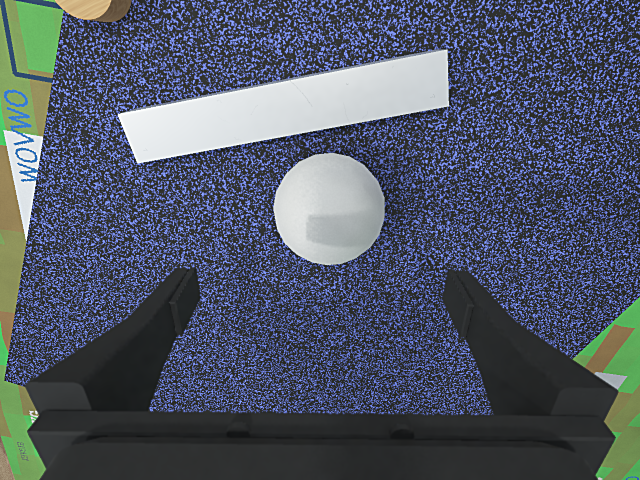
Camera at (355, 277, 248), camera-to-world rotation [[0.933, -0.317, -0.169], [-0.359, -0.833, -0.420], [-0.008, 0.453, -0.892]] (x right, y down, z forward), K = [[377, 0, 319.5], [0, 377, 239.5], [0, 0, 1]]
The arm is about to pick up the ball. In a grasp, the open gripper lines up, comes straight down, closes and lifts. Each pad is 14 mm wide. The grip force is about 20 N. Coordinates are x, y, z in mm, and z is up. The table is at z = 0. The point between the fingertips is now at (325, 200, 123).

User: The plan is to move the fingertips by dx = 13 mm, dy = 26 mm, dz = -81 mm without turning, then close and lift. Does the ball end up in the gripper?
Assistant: No.
